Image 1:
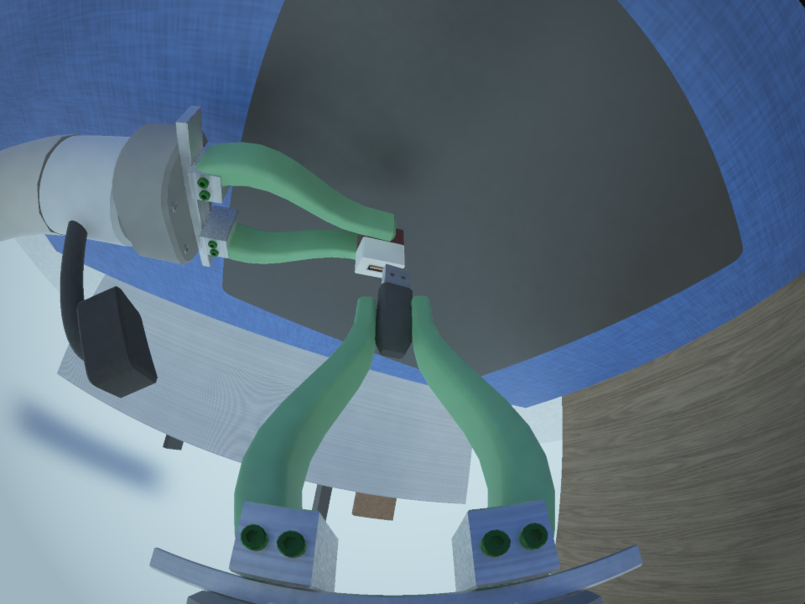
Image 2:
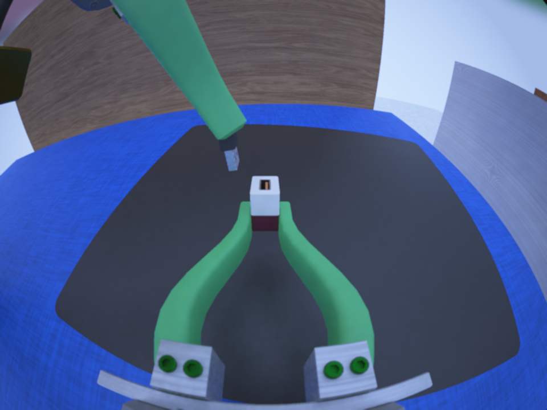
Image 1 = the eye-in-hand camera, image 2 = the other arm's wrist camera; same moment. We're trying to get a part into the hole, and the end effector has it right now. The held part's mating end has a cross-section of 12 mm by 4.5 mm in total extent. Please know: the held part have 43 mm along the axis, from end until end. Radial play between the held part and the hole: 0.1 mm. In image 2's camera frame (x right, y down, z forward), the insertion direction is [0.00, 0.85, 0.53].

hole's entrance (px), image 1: (379, 269)
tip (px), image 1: (396, 269)
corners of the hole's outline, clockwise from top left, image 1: (369, 264), (392, 269), (388, 273), (366, 269)
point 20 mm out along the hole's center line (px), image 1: (378, 303)
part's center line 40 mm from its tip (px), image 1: (392, 346)
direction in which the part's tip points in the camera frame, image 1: [0.04, -0.81, 0.59]
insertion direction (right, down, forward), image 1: [-0.01, -0.89, 0.45]
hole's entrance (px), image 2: (265, 184)
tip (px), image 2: (234, 165)
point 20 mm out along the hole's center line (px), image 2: (264, 150)
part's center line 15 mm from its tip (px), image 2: (228, 140)
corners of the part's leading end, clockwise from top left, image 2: (231, 161), (239, 160), (237, 170), (228, 171)
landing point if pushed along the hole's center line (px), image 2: (235, 182)
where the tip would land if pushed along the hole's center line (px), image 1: (396, 252)
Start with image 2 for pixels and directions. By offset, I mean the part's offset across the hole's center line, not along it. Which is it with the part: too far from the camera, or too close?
Too far from the camera, 4 mm.
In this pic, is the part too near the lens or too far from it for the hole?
Too far
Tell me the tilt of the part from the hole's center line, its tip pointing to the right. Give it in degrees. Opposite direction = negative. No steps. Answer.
8
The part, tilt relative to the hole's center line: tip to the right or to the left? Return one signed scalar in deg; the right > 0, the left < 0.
8
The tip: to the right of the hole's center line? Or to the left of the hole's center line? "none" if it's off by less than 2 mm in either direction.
left
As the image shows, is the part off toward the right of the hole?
No
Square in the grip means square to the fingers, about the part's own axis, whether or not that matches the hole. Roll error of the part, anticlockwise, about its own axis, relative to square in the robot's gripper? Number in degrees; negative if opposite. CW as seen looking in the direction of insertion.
-22
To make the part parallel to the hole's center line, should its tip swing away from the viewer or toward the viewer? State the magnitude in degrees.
toward, 5°
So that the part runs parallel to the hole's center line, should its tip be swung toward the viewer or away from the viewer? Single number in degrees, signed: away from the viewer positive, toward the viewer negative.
-5
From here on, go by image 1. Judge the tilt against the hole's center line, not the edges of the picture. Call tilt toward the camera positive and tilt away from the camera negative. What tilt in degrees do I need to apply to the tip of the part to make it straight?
+9°
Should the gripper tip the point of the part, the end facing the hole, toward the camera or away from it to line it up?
Toward the camera
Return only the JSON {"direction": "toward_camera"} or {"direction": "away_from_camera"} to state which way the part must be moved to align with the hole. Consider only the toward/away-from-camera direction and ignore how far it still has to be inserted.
{"direction": "away_from_camera"}
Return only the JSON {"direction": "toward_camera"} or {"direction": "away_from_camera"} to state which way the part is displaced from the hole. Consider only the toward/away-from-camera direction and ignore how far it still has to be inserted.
{"direction": "toward_camera"}
